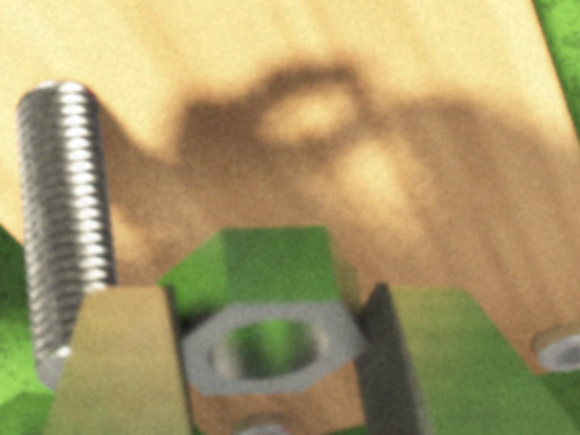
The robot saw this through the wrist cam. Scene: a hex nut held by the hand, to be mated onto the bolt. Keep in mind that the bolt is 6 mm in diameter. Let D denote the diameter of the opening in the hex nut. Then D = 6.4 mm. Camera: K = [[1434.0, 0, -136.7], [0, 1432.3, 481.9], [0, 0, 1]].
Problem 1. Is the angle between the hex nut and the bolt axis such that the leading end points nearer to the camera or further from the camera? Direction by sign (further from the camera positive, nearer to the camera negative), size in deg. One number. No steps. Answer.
0
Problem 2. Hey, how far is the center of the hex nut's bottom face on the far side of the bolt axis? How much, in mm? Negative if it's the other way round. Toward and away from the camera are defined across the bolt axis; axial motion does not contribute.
-8.7
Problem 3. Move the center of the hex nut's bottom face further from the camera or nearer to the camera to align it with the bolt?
further
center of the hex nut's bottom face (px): (256, 272)
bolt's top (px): (81, 372)
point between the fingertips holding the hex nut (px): (263, 307)
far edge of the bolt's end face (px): (86, 394)
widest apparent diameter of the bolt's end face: 93 px
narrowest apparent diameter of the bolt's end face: 46 px
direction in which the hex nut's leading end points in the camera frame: [0.00, -0.90, 0.43]
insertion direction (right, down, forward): [-0.02, -0.89, 0.45]
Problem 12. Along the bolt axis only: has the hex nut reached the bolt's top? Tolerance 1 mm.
yes
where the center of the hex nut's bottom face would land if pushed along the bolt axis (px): (255, 269)
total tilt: 1 deg
